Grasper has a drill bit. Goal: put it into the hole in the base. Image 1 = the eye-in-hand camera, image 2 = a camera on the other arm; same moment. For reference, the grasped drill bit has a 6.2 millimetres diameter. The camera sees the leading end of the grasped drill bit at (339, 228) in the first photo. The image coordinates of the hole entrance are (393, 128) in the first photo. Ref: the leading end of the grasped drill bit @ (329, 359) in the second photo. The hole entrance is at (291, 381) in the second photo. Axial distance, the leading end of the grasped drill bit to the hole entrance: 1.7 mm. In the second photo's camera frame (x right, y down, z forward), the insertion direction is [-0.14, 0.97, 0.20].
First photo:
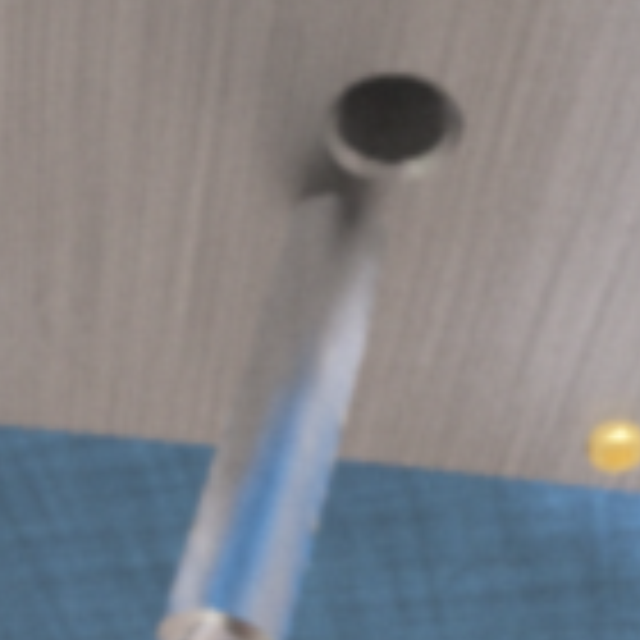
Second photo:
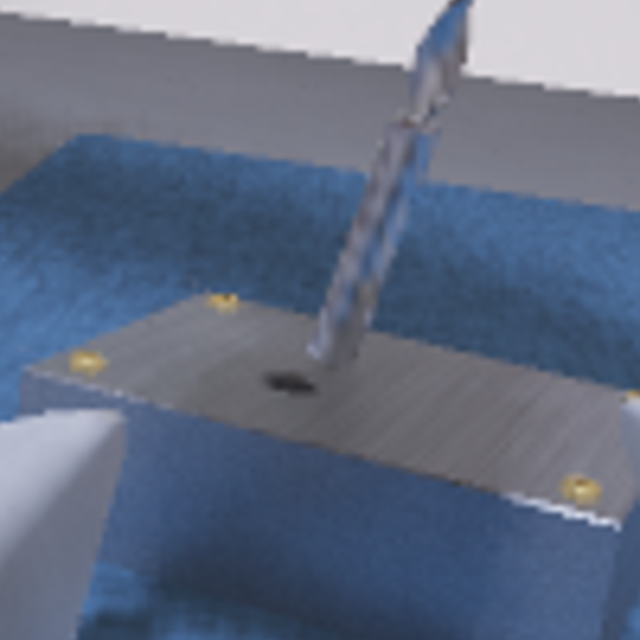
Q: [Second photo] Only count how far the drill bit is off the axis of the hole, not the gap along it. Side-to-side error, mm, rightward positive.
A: 4.3 mm

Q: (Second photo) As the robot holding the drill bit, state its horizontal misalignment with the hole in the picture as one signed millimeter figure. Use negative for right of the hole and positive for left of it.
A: -4.3 mm

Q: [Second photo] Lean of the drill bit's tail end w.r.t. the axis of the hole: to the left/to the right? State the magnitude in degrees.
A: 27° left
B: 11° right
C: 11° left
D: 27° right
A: B

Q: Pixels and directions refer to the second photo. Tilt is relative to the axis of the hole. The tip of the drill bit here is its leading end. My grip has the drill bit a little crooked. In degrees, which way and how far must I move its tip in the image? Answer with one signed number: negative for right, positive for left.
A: -11°

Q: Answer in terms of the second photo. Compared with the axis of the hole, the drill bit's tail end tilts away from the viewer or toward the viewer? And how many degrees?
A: Toward, 4°

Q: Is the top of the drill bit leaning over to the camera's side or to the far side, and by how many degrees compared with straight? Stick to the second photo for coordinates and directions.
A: To the camera's side, 4 degrees.

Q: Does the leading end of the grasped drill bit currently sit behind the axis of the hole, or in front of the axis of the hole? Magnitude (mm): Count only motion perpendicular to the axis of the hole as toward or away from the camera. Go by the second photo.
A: Behind, 5.7 mm

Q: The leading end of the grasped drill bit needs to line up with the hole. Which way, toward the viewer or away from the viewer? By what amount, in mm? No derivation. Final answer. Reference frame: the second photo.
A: Toward, 5.7 mm

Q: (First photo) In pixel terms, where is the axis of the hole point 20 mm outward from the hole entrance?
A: (412, 377)

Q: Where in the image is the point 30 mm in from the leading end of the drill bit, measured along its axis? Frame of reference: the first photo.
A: (227, 619)

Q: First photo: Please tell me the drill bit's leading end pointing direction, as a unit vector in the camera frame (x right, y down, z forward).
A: [0.30, -0.78, 0.55]

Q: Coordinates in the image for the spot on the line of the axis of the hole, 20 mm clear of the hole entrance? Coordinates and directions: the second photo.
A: (313, 223)

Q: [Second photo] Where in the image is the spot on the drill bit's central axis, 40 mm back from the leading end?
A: (439, 61)

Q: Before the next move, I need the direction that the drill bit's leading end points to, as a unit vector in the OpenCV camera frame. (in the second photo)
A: [-0.33, 0.91, 0.25]

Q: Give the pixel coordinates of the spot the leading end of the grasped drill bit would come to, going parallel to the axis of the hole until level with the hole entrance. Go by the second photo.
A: (328, 372)

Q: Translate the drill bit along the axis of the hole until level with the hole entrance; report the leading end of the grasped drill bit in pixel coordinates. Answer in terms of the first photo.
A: (339, 209)

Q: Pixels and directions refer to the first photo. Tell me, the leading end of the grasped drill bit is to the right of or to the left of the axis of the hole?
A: Left

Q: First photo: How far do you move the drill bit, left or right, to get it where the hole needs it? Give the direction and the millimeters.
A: 3.6 mm right
